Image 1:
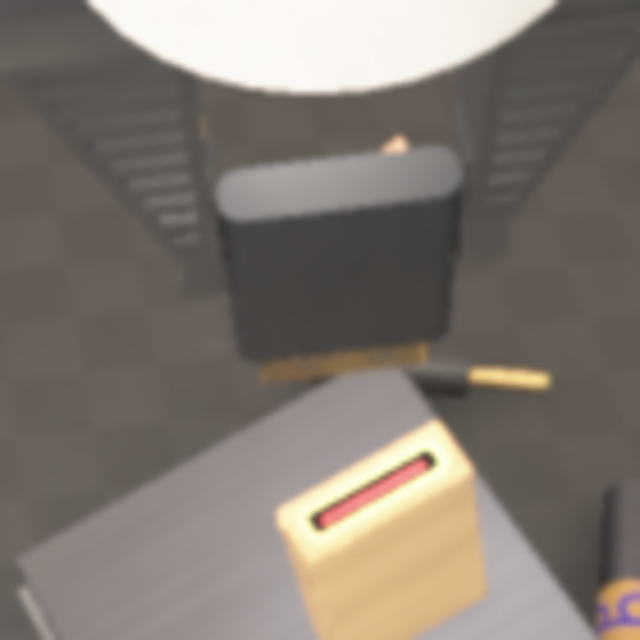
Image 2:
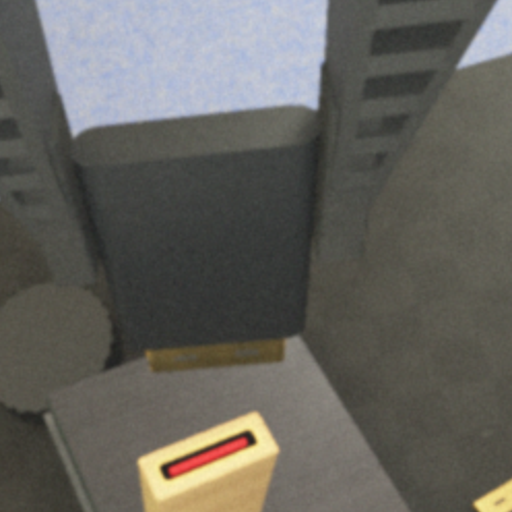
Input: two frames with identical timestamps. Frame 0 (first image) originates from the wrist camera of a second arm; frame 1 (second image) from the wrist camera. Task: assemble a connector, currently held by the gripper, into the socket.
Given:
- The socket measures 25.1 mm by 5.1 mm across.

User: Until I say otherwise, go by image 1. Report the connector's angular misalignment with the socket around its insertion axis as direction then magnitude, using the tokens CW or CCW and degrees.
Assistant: CW 23
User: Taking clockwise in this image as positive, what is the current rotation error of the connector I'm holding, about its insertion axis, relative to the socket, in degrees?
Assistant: +23°
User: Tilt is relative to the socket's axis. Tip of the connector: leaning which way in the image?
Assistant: Left
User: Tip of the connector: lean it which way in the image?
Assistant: Right
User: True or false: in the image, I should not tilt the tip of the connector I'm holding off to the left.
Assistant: True
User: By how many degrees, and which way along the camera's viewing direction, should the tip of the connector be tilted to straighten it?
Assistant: 4° toward the camera
